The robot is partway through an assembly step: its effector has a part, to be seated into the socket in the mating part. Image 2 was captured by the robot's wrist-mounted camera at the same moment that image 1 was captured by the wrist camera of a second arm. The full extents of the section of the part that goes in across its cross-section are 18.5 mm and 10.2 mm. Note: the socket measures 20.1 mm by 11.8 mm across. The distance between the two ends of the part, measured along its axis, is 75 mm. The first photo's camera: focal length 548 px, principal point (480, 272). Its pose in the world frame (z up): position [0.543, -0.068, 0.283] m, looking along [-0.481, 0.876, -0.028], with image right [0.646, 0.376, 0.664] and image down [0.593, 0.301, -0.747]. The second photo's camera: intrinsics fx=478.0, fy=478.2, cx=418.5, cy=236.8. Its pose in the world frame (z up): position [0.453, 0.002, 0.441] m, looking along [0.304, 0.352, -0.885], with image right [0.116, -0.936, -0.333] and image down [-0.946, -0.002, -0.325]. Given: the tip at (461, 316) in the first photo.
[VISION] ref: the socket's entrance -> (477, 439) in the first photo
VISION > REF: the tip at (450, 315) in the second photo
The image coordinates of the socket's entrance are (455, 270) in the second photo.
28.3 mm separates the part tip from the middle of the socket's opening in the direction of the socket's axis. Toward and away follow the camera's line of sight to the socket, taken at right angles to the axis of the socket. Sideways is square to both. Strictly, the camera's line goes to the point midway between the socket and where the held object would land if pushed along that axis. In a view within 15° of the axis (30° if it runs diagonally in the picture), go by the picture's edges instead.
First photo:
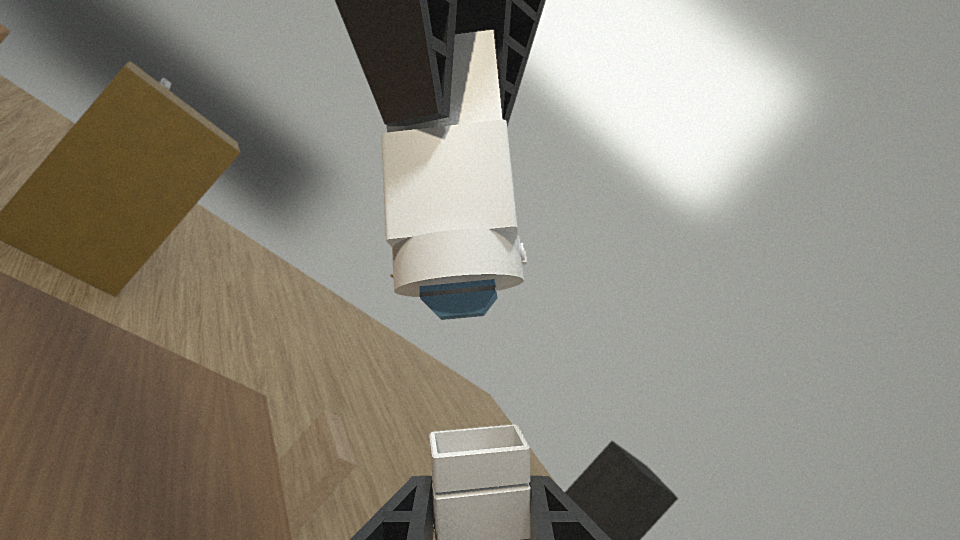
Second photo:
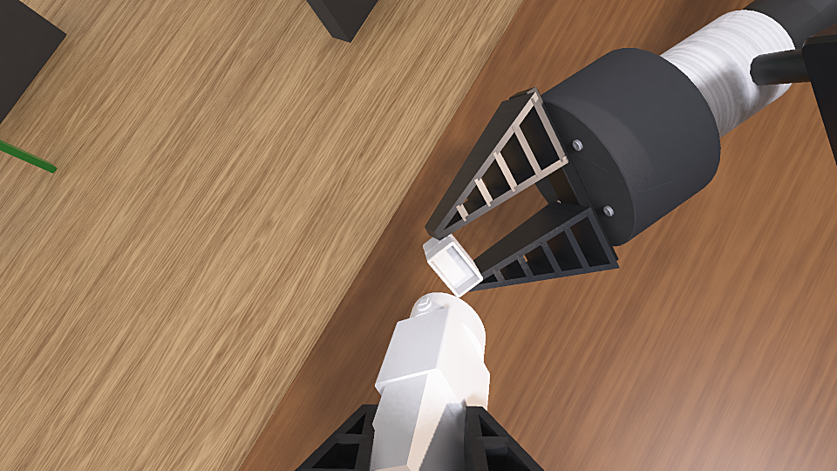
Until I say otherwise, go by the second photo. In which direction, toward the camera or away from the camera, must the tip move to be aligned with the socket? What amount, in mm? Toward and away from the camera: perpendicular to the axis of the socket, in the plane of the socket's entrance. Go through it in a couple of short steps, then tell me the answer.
The second photo: tip at (450, 315), socket at (455, 270)
The first photo: tip at (461, 316), socket at (477, 439)
Let g be the gap along the axis, d the offset away from the second photo's camera, and s the offset to the right in the second photo
s ≈ -8.2 mm
In the second photo it looks 14.8 mm out along the axis: 0.39 g + 0.92 d + 0.05 s = 14.8
In the first photo it looks 29.5 mm out along the axis: 0.92 g + 0.07 d - 0.39 s = 29.5
Solving: g = 28.2 mm, d = 4.6 mm
=> toward, 4.6 mm

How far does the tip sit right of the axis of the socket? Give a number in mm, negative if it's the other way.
-8.2

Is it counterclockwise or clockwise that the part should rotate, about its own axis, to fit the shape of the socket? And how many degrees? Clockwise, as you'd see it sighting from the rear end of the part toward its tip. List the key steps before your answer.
Across its tip, its midline runs from (443, 317) to (458, 313)
Matched to the socket, that would run from (444, 319) to (457, 312)
So it's rolled about 11° clockwise
=> counterclockwise, 11°

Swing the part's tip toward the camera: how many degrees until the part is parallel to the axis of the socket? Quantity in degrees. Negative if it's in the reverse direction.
-6

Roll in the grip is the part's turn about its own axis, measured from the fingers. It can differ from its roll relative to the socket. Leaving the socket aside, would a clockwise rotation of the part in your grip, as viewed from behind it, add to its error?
No

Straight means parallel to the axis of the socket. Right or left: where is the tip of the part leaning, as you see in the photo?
right

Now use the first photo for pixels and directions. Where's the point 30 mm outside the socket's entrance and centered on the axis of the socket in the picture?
(473, 316)

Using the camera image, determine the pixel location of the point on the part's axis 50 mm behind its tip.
(447, 133)

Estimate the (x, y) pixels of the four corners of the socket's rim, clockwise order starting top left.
(434, 433), (513, 425), (523, 445), (437, 453)

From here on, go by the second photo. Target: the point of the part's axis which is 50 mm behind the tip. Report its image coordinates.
(428, 424)

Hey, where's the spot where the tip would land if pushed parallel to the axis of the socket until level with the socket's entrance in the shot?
(441, 286)

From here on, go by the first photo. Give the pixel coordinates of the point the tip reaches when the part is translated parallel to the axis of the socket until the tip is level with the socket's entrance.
(465, 425)
